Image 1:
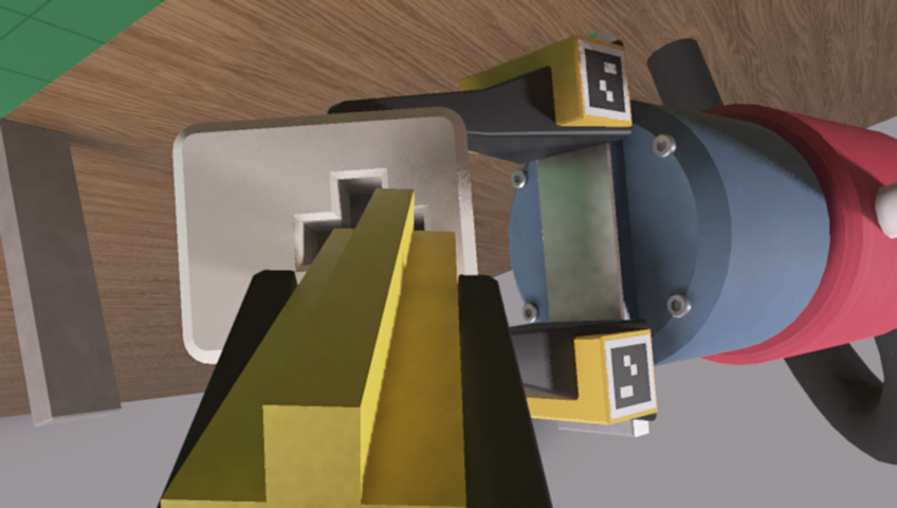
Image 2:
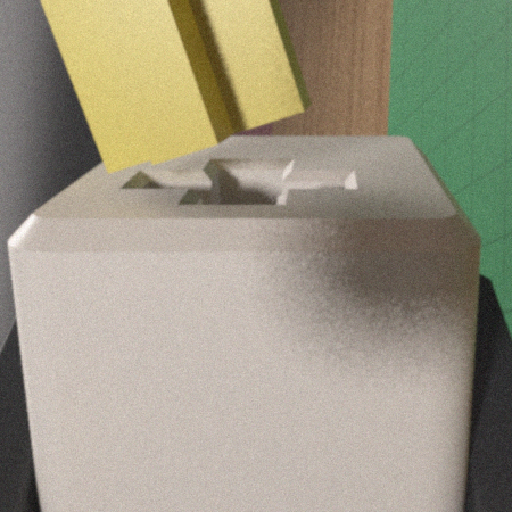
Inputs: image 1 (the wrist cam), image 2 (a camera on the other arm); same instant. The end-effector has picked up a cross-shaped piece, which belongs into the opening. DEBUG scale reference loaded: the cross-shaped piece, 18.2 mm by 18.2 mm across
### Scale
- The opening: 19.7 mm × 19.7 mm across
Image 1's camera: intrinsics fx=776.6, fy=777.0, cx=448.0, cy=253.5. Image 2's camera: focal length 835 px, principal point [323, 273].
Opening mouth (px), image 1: [362, 238]
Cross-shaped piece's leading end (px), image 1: [394, 248]
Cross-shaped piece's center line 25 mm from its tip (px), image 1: [380, 299]
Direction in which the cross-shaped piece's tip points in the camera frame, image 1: [0.00, -0.25, 0.97]
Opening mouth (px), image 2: [243, 178]
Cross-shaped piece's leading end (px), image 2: [211, 138]
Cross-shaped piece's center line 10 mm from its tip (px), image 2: [171, 27]
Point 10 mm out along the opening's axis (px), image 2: [239, 72]
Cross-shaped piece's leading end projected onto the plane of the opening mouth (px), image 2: [213, 190]
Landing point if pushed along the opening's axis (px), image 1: [396, 249]
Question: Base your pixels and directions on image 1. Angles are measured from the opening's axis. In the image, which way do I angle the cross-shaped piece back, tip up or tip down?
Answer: Tip down
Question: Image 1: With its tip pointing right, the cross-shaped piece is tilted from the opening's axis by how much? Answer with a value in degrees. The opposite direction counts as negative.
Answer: +1
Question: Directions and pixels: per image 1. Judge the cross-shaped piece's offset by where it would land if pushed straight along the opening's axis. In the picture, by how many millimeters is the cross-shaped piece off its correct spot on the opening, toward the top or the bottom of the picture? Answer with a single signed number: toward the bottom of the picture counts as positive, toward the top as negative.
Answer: +2 mm
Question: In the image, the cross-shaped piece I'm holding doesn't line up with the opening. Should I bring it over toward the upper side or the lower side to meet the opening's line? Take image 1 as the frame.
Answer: upper
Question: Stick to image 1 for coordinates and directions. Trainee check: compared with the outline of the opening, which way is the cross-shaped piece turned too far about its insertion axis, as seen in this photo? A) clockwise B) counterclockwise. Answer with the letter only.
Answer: A
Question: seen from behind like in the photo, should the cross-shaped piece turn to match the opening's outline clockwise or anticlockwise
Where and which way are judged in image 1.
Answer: anticlockwise
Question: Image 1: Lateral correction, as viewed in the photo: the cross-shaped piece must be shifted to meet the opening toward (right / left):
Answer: Left
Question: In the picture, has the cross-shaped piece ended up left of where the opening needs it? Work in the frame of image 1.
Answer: No
